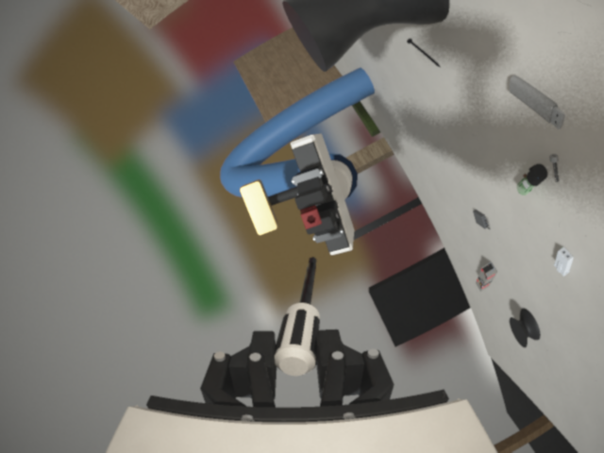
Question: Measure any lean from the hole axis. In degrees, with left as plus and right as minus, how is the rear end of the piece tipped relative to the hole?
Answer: +8°

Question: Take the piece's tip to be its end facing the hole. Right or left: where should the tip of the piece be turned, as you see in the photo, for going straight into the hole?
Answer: left

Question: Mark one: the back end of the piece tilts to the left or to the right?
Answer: left

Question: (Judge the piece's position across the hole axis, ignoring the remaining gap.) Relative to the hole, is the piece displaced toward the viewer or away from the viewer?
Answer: Away from the viewer

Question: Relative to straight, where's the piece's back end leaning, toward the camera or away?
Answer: It's leaning away from the camera.

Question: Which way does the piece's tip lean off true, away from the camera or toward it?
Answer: Toward

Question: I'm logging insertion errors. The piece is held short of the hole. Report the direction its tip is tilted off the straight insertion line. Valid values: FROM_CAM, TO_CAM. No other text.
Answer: TO_CAM
